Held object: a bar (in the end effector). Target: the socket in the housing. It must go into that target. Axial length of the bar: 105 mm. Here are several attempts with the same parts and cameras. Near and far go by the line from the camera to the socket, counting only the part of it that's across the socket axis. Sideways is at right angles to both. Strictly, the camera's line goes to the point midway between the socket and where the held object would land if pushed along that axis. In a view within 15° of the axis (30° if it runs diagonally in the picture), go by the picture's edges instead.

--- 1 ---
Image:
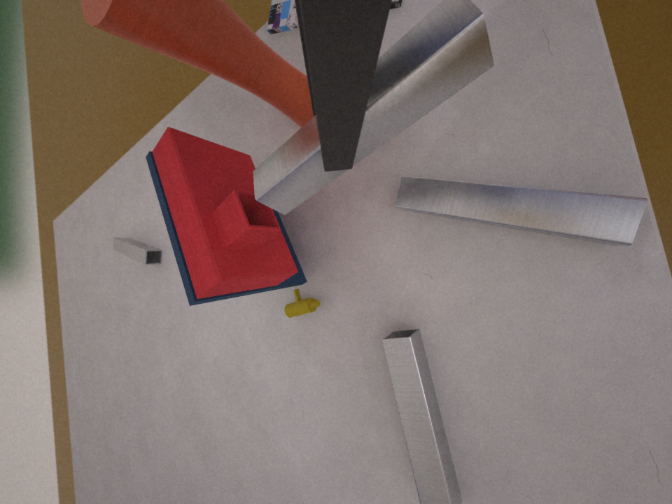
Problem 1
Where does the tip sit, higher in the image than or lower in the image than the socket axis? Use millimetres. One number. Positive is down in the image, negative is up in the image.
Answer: -2.5
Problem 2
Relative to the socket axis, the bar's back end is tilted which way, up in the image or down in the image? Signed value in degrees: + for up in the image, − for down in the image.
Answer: -3
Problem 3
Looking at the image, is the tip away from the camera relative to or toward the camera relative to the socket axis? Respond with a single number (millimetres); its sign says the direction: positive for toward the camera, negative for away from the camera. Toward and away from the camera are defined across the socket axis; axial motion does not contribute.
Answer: 3.6
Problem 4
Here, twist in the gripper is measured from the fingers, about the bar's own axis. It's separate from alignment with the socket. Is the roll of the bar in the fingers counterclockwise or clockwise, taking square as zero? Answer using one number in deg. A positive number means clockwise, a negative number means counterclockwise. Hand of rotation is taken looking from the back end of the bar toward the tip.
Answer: -8
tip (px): (269, 193)
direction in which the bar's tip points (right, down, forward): [-0.77, 0.42, 0.47]

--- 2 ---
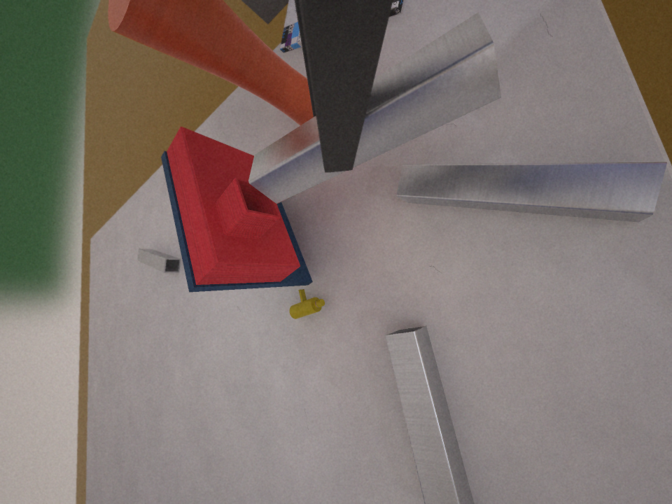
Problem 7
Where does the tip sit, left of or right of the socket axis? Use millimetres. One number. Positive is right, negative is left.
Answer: -3.4
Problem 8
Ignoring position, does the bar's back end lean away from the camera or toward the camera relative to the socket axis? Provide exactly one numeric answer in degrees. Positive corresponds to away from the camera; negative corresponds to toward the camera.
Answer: -8
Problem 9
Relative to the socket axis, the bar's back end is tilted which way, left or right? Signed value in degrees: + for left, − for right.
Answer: -15
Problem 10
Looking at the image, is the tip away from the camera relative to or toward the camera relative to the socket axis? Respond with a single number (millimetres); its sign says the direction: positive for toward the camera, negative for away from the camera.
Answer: 5.1
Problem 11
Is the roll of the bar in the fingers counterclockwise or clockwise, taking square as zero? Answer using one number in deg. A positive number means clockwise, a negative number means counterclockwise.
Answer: -1
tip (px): (266, 179)
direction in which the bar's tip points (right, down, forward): [-0.83, 0.25, 0.50]

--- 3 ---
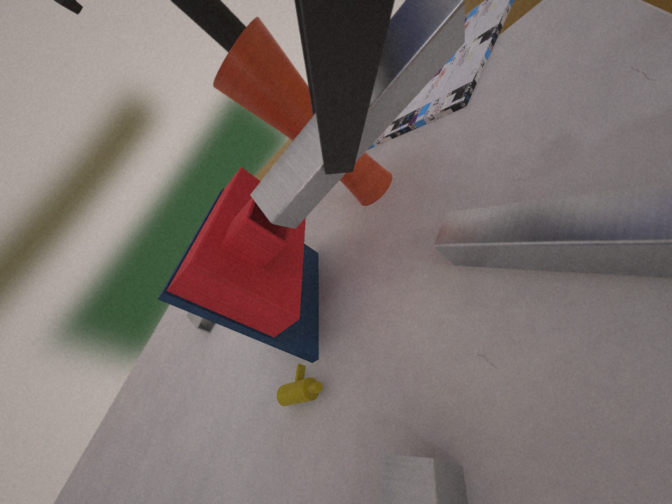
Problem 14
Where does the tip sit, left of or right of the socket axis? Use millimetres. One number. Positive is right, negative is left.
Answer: -1.1
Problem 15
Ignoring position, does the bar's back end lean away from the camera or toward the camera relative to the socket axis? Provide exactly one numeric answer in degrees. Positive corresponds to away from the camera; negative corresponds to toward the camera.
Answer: 10
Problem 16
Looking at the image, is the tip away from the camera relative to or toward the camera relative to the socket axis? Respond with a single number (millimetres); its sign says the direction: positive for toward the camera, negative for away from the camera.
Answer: 5.2
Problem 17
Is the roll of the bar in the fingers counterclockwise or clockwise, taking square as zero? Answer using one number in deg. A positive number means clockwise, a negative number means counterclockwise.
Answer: -27
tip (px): (273, 212)
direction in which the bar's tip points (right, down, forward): [-0.68, 0.67, 0.29]

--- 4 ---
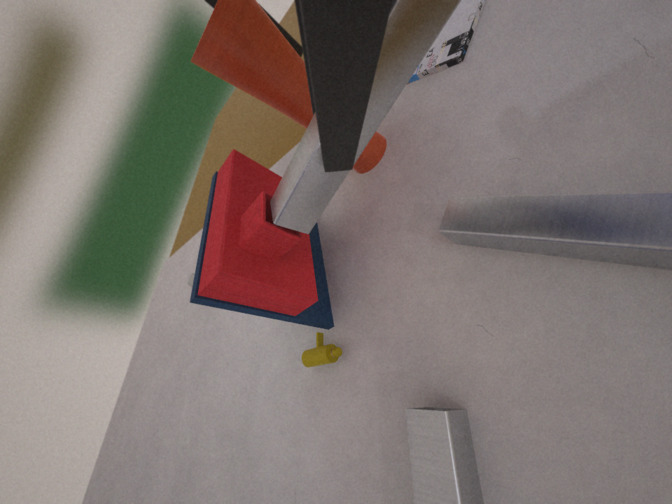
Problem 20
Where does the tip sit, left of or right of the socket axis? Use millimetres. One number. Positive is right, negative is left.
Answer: 3.6
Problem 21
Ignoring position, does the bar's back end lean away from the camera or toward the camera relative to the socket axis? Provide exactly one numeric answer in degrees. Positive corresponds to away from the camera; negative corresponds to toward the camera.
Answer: 2
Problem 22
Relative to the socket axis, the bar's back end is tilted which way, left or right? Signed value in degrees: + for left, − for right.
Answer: 13
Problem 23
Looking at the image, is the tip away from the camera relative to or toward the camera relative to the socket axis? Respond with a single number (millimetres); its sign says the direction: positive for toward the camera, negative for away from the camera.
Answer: 2.5
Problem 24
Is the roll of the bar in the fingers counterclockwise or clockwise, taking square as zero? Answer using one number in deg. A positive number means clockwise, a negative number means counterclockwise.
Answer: -1
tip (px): (289, 217)
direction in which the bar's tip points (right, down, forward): [-0.52, 0.68, 0.52]

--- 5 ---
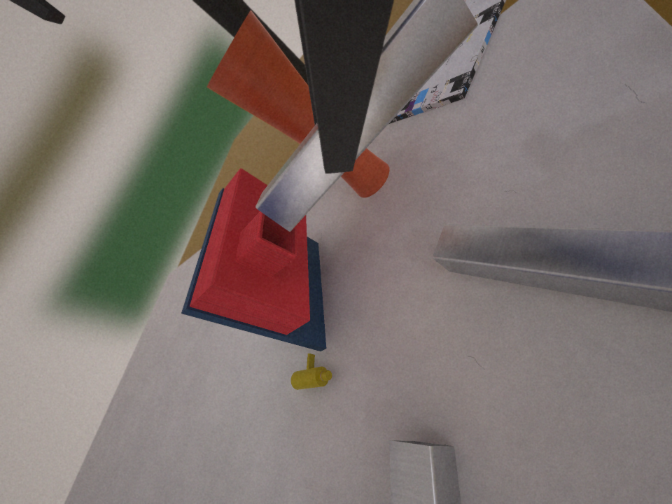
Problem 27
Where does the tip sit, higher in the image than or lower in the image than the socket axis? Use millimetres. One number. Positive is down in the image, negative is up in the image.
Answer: -9.0
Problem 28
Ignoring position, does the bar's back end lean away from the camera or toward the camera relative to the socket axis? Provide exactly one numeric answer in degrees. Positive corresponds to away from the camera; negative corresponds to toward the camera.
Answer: 8
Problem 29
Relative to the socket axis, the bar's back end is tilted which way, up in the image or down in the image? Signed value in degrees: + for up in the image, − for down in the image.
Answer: 4
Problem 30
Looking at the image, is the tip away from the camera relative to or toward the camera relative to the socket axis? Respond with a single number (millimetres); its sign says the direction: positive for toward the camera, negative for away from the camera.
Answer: 5.5
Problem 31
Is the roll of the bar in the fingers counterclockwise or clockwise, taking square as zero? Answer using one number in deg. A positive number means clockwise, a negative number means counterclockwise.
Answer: 18
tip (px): (276, 211)
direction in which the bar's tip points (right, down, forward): [-0.67, 0.64, 0.38]

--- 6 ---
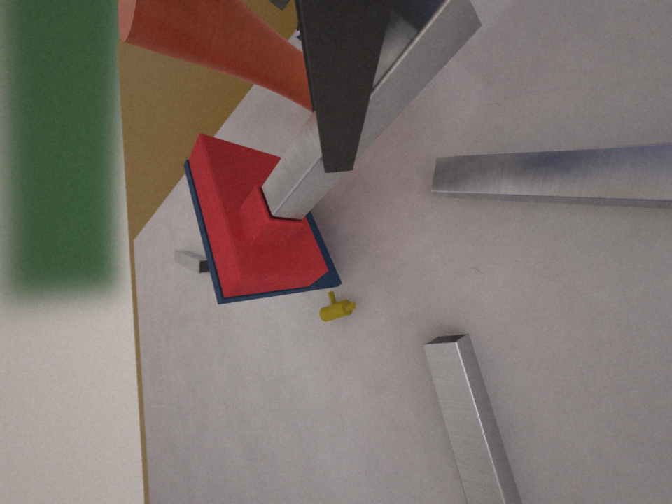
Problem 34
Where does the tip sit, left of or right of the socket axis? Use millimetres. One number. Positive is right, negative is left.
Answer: 0.0
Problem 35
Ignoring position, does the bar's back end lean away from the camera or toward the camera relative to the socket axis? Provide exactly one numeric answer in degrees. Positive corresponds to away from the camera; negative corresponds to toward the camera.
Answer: 0
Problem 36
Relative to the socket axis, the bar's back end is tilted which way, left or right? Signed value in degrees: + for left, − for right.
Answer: 0
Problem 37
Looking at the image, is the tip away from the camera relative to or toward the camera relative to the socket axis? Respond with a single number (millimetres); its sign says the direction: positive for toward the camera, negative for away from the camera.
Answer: 0.1
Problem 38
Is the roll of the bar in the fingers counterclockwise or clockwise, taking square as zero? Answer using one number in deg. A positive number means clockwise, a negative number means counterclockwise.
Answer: -19
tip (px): (282, 202)
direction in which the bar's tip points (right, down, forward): [-0.62, 0.52, 0.59]

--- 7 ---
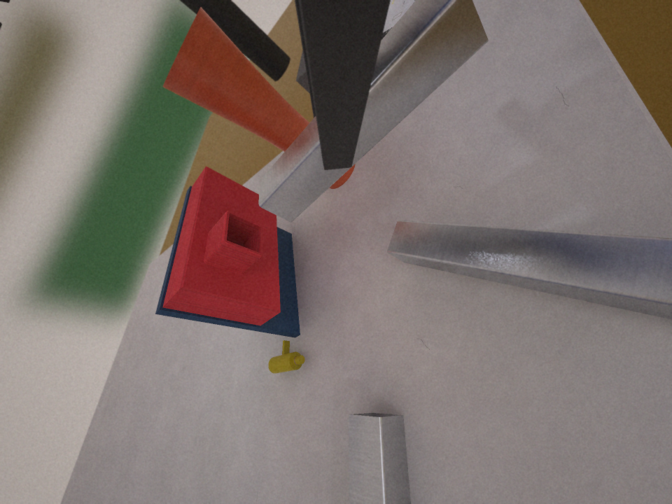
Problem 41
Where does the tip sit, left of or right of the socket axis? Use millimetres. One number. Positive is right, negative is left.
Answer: 0.0
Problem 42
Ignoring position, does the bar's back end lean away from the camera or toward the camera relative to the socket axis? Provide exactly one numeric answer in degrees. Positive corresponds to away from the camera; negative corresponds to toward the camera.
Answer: 0
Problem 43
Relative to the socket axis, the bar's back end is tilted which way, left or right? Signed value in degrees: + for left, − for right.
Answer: 0
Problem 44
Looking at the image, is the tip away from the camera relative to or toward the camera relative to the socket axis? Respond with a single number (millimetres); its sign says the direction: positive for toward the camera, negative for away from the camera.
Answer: 0.0
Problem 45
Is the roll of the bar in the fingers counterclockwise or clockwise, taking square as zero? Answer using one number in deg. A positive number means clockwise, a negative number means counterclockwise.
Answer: 0
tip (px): (275, 201)
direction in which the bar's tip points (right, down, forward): [-0.70, 0.51, 0.49]

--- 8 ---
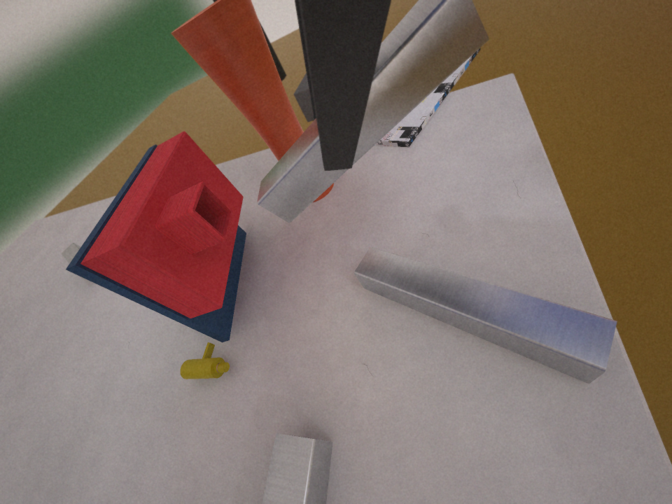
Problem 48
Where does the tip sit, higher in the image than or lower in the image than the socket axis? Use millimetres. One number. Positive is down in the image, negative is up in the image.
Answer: 8.0
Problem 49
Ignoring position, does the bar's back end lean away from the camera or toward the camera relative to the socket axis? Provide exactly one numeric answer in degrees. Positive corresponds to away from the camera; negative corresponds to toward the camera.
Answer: -12
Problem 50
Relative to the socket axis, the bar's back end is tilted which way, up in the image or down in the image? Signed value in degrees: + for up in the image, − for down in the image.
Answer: 19
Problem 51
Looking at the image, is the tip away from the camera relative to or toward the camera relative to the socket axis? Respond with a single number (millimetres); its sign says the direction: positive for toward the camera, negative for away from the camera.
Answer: -5.0
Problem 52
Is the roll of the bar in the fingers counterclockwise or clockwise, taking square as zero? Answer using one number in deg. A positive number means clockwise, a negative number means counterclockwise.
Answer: 7
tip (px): (275, 201)
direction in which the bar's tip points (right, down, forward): [-0.70, 0.51, 0.49]
